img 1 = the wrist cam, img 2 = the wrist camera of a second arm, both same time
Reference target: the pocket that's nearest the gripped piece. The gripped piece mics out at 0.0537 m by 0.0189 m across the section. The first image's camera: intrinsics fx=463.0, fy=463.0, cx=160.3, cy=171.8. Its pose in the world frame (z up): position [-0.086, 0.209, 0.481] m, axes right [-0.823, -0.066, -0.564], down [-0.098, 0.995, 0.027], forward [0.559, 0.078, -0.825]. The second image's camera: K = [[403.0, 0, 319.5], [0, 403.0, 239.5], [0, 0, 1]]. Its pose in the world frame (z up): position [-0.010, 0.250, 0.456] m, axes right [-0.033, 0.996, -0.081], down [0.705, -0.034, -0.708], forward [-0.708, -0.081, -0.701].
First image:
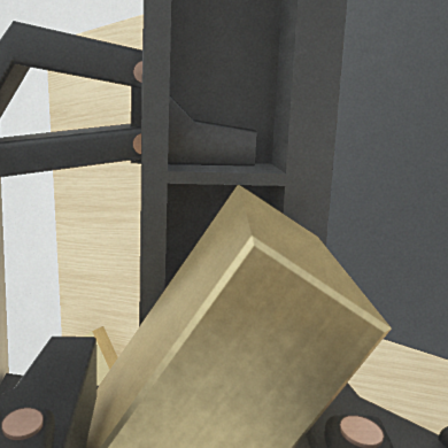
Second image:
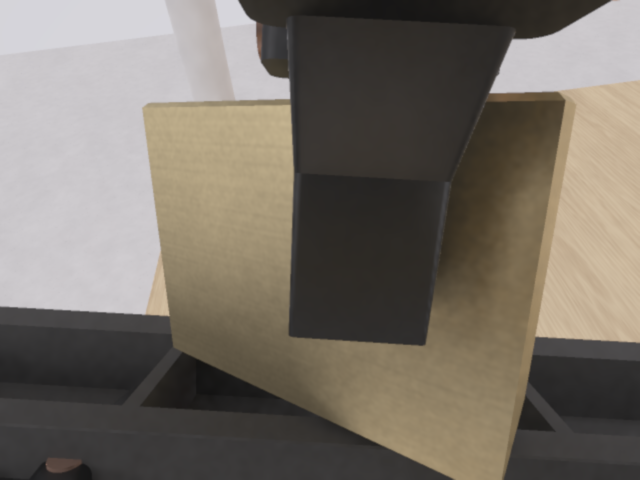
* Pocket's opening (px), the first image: (220, 318)
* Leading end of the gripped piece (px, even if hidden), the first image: (203, 313)
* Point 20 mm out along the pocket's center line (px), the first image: (233, 373)
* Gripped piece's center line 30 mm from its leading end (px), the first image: (196, 398)
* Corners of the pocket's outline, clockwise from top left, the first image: (167, 183), (285, 185), (267, 439), (161, 437)
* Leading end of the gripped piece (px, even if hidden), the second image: (330, 374)
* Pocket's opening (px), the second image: (343, 374)
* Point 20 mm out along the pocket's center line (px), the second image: (350, 261)
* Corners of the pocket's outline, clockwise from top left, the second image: (195, 335), (489, 352), (556, 431), (139, 406)
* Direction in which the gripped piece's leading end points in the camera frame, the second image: [0.01, 0.95, 0.30]
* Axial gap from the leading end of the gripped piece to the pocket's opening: 2.2 mm
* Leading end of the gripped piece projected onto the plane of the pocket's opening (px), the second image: (330, 386)
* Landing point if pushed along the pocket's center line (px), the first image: (202, 308)
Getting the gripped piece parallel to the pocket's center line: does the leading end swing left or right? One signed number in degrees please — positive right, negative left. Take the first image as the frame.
-5.9
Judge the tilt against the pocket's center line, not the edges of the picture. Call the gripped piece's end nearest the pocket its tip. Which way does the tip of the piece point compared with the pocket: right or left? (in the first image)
Right
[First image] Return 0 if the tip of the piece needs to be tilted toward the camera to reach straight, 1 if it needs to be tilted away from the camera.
0
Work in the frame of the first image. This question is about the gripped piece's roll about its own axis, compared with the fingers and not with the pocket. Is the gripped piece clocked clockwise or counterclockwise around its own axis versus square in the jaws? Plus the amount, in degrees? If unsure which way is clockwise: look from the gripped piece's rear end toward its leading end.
Clockwise, 31.8°
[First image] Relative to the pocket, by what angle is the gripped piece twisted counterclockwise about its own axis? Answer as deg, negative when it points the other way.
-31.6
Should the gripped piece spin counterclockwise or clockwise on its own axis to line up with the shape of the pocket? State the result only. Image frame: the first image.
Counterclockwise
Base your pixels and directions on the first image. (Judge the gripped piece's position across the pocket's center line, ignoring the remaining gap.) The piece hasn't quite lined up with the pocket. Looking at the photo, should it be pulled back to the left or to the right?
It should be pulled back to the right.
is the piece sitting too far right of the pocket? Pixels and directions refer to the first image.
no
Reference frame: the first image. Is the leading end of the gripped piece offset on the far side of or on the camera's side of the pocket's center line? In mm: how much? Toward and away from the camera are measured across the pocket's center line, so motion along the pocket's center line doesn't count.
Camera's side, 3.1 mm
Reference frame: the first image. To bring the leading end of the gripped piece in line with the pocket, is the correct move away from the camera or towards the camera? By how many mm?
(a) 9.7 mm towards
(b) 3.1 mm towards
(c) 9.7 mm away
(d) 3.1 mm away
d
